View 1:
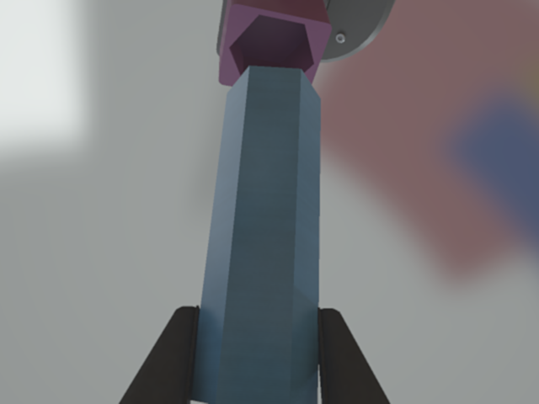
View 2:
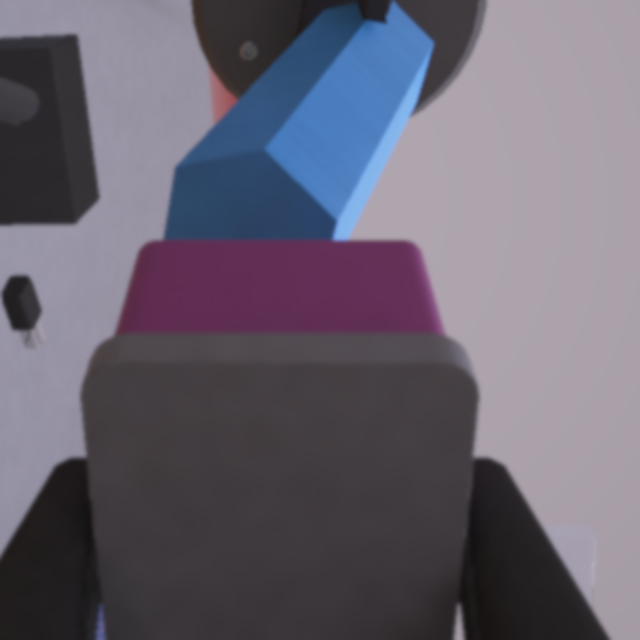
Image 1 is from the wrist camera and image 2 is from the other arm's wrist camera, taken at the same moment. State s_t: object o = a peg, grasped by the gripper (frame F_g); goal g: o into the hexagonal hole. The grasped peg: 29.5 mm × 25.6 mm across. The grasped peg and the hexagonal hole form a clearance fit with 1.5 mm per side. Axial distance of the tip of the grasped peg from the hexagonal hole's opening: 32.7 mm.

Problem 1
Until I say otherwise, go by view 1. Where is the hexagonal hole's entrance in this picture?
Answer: (272, 55)
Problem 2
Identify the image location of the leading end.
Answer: (273, 96)
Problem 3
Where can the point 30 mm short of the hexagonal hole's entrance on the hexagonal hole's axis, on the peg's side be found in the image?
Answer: (277, 105)
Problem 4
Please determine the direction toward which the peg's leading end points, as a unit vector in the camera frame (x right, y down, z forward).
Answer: [0.06, -0.91, 0.40]
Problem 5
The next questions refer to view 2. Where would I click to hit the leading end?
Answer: (246, 235)
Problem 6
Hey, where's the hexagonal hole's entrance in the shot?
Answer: (279, 376)
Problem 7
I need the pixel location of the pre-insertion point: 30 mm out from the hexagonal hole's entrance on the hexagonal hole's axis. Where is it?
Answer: (279, 259)
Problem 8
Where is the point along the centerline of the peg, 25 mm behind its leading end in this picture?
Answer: (293, 167)
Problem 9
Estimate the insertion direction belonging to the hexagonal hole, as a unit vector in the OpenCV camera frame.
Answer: [0.00, 0.41, -0.91]
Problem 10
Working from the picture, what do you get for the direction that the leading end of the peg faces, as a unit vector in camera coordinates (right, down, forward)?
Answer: [-0.29, 0.43, -0.85]
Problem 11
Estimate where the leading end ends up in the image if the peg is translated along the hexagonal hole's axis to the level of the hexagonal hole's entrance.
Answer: (237, 357)
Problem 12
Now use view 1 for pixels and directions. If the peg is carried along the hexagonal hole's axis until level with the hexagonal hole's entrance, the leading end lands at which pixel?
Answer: (268, 42)
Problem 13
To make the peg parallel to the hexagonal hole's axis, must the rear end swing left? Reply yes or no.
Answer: no
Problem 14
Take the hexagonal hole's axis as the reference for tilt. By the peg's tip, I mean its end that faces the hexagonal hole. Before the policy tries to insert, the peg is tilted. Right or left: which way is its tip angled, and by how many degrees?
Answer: Right, 8 degrees
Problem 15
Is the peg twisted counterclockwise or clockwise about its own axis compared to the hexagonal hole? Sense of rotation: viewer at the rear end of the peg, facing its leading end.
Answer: counterclockwise
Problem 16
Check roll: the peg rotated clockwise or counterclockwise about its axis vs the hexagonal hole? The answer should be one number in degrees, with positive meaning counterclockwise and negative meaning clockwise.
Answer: 12
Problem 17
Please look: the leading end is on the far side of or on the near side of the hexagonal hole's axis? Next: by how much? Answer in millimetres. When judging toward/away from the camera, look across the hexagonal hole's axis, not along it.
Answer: near side, 6 mm
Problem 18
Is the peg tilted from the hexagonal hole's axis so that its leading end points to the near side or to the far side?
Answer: near side
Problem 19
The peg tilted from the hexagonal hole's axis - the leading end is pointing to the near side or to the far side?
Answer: near side
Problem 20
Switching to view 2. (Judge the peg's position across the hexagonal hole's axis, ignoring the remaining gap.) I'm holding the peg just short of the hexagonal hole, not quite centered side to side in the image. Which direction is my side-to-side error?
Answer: Leftward.
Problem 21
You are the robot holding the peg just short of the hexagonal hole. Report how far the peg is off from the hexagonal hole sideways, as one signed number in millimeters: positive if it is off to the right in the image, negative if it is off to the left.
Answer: -5 mm
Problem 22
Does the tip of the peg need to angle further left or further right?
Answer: Further right
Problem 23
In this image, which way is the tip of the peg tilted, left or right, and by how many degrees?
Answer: Left, 17 degrees
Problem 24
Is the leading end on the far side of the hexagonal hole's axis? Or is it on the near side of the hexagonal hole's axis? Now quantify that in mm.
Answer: near side, 3 mm
